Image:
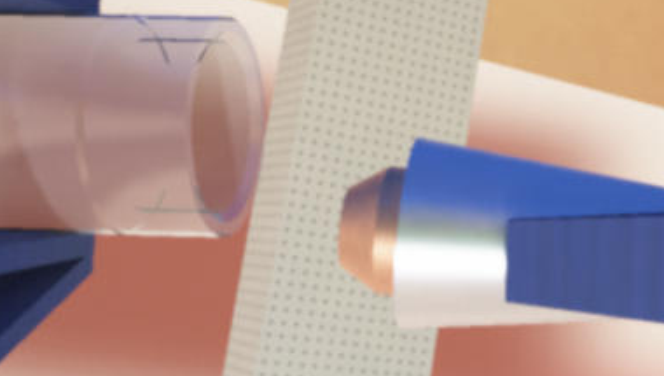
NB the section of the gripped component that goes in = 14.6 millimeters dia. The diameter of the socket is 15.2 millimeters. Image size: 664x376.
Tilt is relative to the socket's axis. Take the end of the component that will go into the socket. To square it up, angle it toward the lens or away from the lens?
Away from the lens

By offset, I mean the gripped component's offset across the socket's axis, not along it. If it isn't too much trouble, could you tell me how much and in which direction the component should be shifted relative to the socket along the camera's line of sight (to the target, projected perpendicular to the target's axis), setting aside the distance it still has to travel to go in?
31.9 mm toward the camera

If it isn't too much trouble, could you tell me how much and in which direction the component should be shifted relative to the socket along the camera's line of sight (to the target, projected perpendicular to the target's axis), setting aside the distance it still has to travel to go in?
31.9 mm toward the camera

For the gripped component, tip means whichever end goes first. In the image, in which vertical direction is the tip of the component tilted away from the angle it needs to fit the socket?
Up

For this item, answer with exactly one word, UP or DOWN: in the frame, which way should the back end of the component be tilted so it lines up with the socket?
UP

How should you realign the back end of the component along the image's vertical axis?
Tilt it up

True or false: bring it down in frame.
False

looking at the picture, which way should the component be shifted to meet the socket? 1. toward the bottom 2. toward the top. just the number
2
